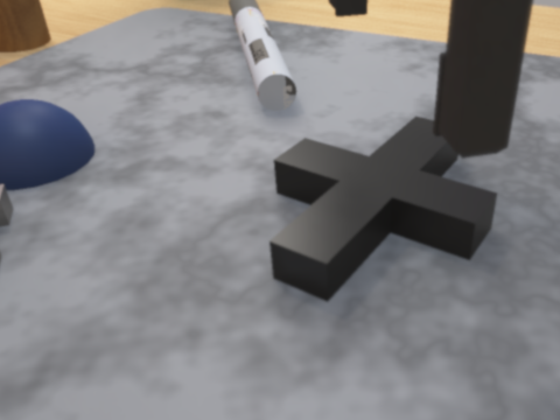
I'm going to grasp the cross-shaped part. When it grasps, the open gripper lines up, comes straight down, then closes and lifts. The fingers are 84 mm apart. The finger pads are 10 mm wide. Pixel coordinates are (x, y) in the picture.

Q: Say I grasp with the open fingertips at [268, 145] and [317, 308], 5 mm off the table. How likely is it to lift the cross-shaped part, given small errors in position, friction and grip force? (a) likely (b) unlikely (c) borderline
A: c
